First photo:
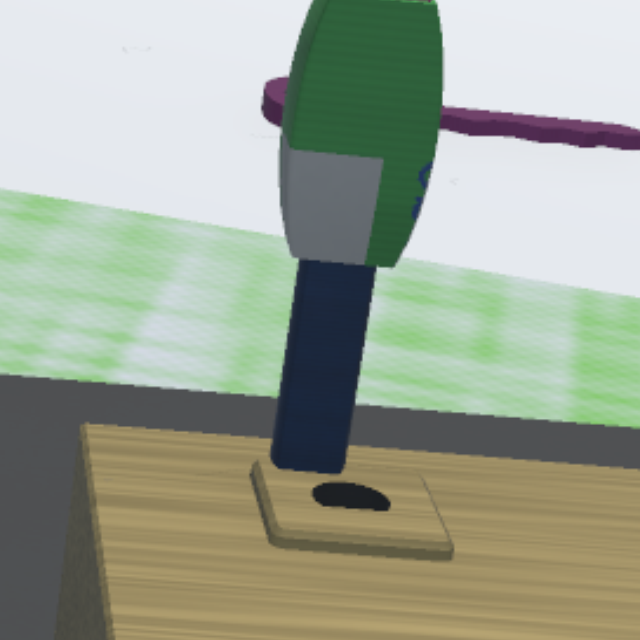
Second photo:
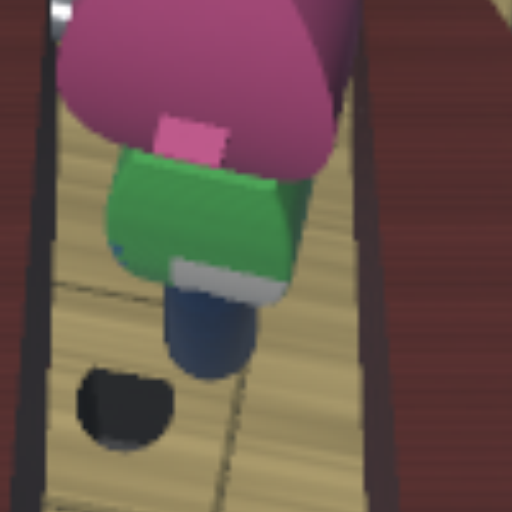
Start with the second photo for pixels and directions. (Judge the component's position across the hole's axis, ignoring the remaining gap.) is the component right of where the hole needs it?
yes

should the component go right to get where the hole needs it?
no

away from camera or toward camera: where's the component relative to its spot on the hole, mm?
away from camera, 2 mm
